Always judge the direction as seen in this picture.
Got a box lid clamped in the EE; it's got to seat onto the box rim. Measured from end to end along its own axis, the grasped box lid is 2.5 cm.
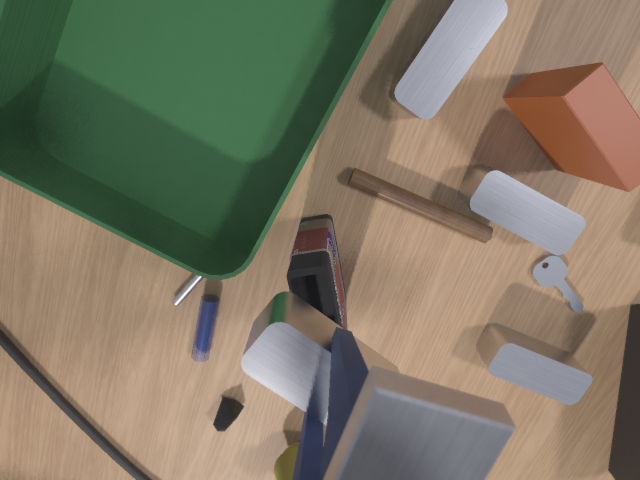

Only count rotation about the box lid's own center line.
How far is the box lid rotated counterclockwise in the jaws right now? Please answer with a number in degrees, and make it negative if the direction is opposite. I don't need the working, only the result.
-20
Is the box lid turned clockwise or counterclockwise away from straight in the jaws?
clockwise
